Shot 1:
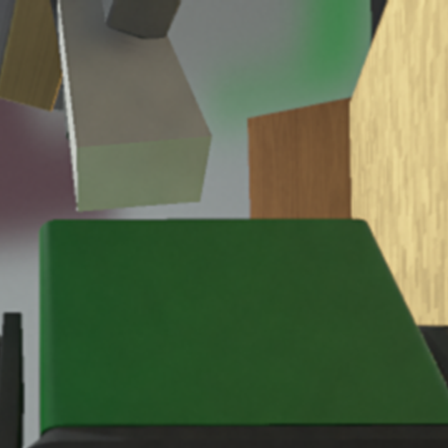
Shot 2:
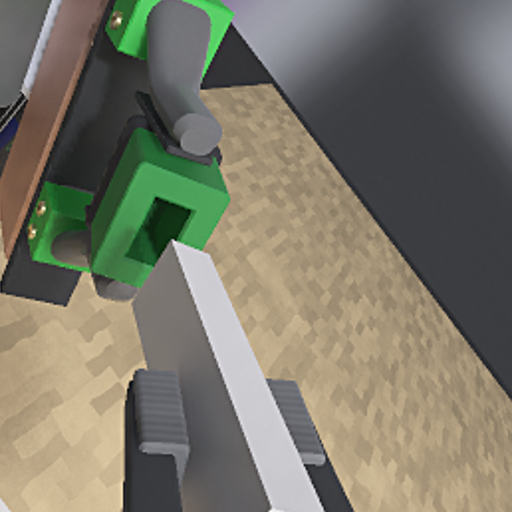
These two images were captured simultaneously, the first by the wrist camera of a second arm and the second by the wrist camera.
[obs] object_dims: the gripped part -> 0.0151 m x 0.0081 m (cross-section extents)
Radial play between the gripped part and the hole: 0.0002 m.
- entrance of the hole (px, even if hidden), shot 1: x=178, y=300
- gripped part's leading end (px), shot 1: x=141, y=175
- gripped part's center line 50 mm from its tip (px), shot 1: x=102, y=23
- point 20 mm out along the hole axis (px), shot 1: x=154, y=172
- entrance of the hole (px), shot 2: x=158, y=235
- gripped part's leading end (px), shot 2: x=169, y=279
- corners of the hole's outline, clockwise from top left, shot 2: x=155, y=197, x=192, y=212, x=160, y=270, x=125, y=258
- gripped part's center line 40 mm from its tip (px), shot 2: x=226, y=445
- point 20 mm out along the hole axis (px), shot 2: x=166, y=288
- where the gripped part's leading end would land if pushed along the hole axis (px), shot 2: x=161, y=228
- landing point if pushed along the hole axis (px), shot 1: x=161, y=299

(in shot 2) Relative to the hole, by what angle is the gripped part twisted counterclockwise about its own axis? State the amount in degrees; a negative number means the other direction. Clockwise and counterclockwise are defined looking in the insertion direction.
-4

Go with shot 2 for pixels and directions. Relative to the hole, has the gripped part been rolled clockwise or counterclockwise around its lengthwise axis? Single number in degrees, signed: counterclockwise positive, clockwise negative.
-4

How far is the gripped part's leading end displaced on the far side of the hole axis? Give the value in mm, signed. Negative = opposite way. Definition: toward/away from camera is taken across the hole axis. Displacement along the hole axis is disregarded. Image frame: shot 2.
-1.5

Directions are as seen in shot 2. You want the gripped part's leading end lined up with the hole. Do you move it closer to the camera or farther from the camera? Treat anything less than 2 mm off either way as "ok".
ok

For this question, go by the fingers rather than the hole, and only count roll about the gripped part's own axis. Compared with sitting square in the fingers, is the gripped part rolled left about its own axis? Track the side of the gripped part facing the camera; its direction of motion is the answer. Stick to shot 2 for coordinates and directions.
no

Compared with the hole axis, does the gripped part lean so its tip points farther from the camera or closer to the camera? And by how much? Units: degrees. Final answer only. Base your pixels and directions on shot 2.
closer, 3 deg

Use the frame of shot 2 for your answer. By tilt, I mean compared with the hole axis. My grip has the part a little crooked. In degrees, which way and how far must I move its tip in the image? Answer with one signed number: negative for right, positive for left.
-6°

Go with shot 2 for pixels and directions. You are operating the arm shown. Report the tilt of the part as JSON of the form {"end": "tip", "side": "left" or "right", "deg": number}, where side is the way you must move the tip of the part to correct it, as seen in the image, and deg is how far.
{"end": "tip", "side": "right", "deg": 6}

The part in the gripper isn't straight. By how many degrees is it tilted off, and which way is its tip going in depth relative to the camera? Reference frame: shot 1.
6°, tip toward the camera

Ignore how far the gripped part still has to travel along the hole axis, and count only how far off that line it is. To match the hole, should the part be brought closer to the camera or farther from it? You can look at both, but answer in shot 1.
Farther

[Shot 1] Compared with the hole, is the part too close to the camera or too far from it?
Too close
